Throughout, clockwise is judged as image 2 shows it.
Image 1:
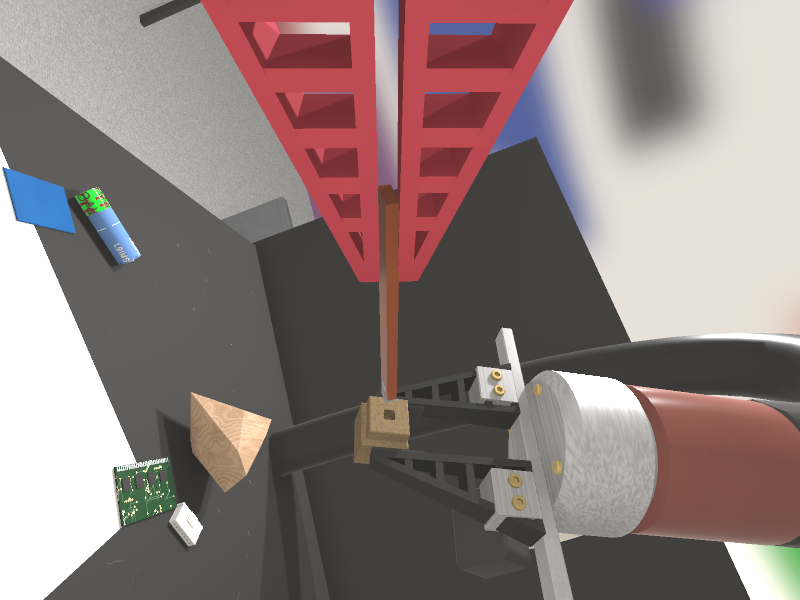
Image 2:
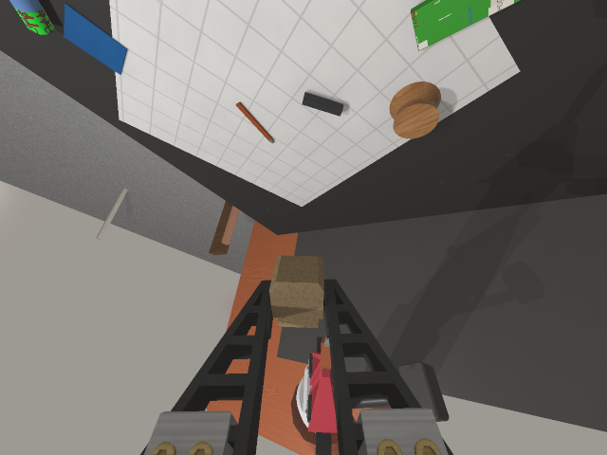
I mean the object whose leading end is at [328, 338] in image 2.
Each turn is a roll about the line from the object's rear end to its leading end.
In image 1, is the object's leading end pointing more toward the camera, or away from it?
away
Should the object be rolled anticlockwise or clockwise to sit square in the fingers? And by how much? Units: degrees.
anticlockwise, 14°
